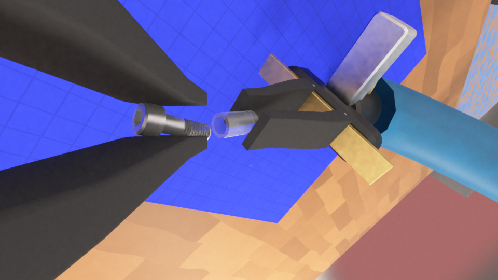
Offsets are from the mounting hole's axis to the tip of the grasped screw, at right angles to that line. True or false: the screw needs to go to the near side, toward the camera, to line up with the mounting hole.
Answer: False

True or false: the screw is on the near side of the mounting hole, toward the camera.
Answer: True

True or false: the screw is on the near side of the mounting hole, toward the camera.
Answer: True

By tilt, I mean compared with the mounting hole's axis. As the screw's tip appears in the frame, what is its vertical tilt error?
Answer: Tip tilted down

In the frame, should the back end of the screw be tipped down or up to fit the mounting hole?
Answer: down

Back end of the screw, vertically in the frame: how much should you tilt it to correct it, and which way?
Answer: 17°, down

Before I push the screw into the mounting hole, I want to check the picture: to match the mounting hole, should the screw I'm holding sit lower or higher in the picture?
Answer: higher

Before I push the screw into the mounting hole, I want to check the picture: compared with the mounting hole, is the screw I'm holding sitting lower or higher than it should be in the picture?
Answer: lower

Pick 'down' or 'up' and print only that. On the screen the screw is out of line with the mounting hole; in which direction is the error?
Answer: down
